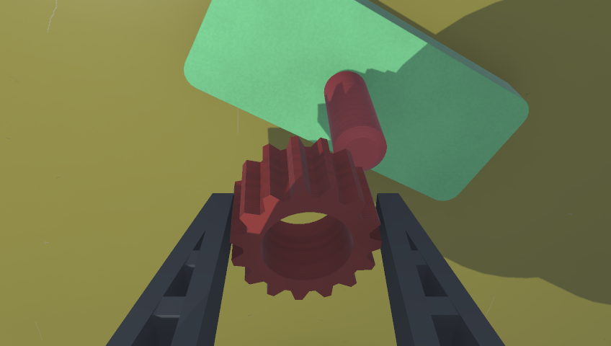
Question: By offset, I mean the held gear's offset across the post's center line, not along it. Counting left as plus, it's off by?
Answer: 14.5 mm
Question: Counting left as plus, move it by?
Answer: -14.5 mm
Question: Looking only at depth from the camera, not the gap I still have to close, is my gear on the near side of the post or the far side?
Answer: It's on the near side.
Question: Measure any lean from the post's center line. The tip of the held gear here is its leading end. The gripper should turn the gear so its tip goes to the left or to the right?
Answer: So the tip goes to the right.
